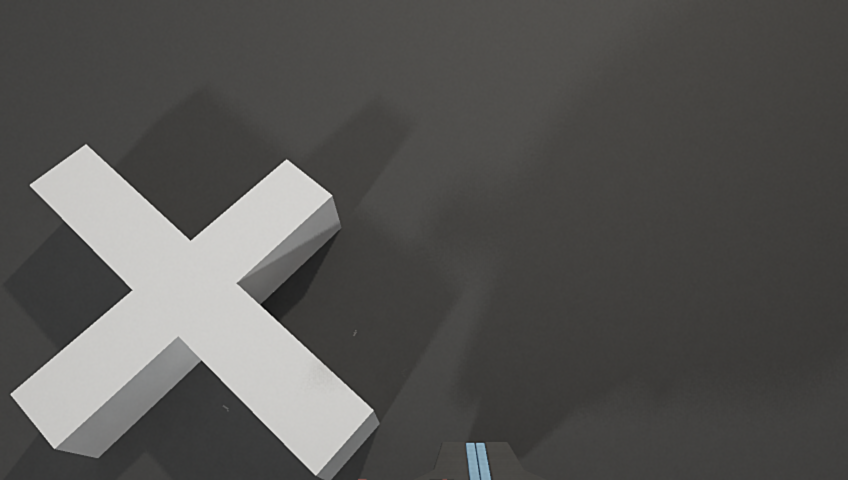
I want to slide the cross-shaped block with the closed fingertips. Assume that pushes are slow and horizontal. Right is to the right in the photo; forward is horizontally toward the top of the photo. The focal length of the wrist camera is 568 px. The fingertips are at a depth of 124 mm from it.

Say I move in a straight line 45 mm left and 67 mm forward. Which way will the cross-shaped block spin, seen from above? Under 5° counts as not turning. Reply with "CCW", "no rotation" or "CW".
CCW

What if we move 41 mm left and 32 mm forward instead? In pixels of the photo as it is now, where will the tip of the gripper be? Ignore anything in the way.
(300, 325)

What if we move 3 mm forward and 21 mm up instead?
(482, 439)

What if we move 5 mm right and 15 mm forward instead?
(493, 397)
